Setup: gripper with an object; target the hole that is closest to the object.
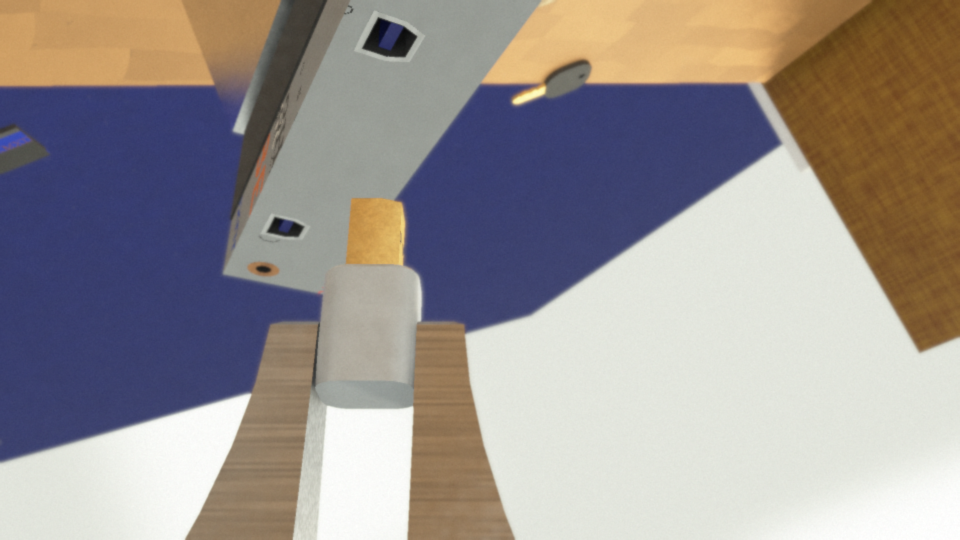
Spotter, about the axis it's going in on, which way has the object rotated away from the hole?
Counterclockwise

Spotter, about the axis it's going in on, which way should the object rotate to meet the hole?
Clockwise

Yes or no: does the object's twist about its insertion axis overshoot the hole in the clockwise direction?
No
